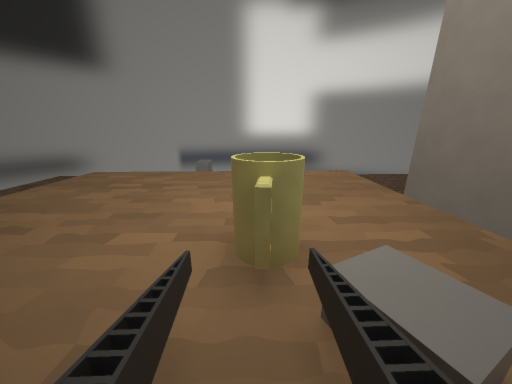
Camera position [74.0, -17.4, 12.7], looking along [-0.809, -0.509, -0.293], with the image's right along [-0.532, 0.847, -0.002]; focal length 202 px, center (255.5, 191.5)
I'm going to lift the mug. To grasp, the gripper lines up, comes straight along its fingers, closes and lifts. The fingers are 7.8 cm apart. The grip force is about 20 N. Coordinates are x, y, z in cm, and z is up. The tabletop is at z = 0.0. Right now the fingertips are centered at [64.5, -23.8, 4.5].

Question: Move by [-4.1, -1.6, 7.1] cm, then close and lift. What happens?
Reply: The fingers miss it, and close on air.
